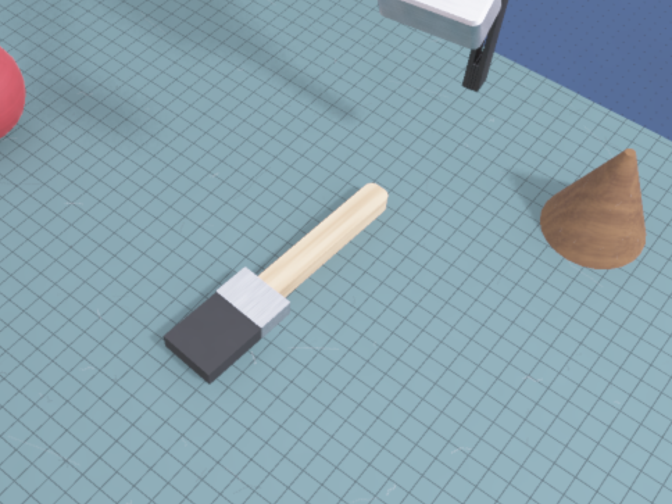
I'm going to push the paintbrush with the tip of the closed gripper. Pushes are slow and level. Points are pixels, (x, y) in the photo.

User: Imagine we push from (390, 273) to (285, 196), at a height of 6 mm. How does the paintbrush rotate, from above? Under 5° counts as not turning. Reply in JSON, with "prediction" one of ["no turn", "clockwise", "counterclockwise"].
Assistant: {"prediction": "counterclockwise"}
